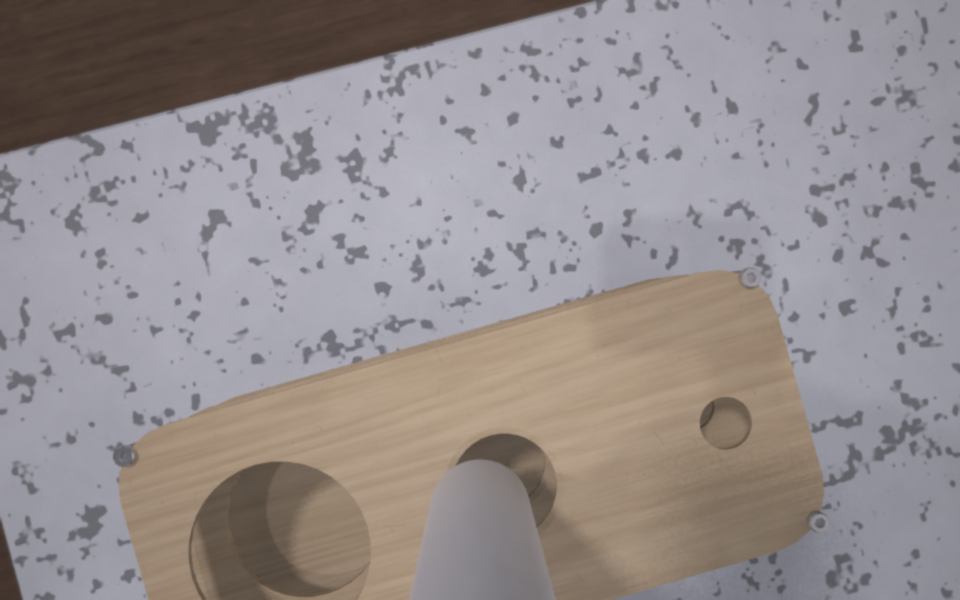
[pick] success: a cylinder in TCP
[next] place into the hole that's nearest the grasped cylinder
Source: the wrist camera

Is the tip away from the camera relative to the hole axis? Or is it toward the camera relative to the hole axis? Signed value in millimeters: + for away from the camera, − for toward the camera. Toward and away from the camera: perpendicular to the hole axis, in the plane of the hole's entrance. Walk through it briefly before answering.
Tip at (480, 509), hole at (504, 487)
Gap along the axis ≈ 1.9 mm
Pushed straight in, it lands at (480, 506)
Its miss has a component of 16.2 px away from the camera
Scale that way ≈ 3.41 px/mm
Offset = 16.2 / 3.41 = 4.8 mm
=> 4.8
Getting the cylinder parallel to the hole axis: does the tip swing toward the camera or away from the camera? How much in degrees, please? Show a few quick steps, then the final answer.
If it were straight, the cylinder would be seen about 20° from end-on
It's seen about 21° from end-on
Its tail end leans 21 - 20 = 1° away from the camera, so its tip points toward the camera
=> 1° away
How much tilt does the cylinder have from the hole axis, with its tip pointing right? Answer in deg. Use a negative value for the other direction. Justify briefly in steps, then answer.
Tip at (480, 509)
30 mm back along its center line: (481, 557)
If it were straight, that would be at (482, 555)
The difference has a component of 1.9 px left
At about 4.24 px/mm, that's 1.9 / 4.24 = 0.4 mm
Its tail end leans asin(0.4 / 30) = 1° that way, so its tip points right
=> 1
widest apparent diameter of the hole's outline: 106 px
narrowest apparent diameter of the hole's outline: 105 px
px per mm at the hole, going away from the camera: 3.4
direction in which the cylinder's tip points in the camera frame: [0.00, -0.02, 1.00]
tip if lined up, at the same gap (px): (504, 489)
